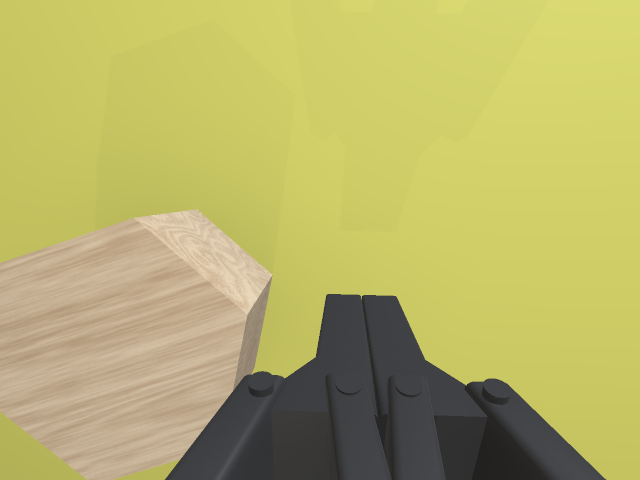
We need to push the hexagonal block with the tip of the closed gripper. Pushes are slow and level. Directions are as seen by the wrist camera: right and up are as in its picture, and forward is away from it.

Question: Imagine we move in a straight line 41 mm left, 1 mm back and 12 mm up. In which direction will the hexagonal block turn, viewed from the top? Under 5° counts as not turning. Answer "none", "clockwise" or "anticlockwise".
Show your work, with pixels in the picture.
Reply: The push goes from [359, 326] to [202, 280].
In the picture, it goes mostly left.
The center of mass is at [153, 326]. Projected to the push's height, it's at [143, 333].
The push's line passes above the center of mass.
Pushing left, above the center of mass, turns it counterclockwise.
Answer: anticlockwise

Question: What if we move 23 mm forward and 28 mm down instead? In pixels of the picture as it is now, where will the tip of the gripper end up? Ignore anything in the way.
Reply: [353, 397]

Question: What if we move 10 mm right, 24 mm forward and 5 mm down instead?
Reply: [381, 327]
